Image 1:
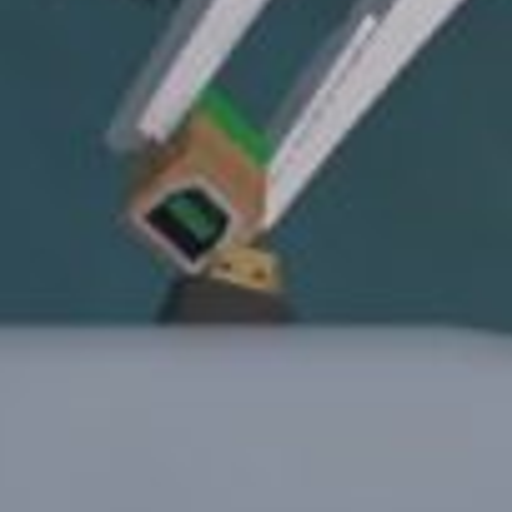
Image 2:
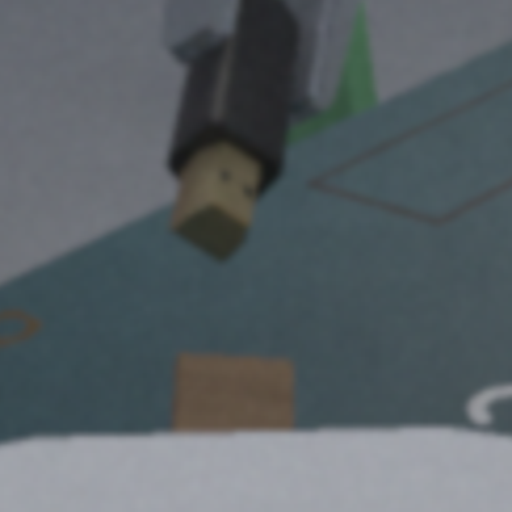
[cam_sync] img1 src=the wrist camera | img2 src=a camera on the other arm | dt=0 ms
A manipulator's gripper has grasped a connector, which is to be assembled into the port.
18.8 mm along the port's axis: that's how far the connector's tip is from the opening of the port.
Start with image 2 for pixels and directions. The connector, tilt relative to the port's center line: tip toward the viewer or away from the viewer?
Toward

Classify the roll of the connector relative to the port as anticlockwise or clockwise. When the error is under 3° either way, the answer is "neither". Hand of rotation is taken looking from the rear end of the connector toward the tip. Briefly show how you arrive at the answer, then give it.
Across its tip, its midline runs from x=186, y=214 to x=240, y=249
Matched to the port, that would run from x=180, y=228 to x=247, y=235
So it's rolled about 34° anticlockwise
Answer: Anticlockwise

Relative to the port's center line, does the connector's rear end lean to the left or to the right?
Right

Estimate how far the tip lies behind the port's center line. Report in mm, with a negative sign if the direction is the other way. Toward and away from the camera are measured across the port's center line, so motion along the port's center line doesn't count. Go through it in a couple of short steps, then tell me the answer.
Image 2: tip at x=213, y=231, port at x=231, y=393
Image 1: tip at x=242, y=277, port at x=191, y=221
Let g be the gap along the axis, d the offset away from image 2's camera, and s the offset to the right in image 2
s ≈ -2.7 mm
In image 2 it looks 18.8 mm out along the axis: 0.76 g - 0.65 d - 0.01 s = 18.8
In image 1 it looks 4.9 mm out along the axis: 0.44 g + 0.71 d - 0.55 s = 4.9
Solving: g = 18.8 mm, d = -6.9 mm
Answer: -6.9

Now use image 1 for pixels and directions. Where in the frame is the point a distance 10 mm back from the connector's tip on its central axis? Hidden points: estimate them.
x=229, y=321

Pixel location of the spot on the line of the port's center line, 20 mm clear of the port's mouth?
x=176, y=303

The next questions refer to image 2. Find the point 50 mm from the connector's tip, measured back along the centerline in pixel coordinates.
x=251, y=9

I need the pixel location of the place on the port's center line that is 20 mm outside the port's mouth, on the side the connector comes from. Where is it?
x=234, y=267

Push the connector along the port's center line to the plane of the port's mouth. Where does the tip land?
x=208, y=350

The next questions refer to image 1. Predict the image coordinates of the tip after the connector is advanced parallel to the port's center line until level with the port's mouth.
x=250, y=202
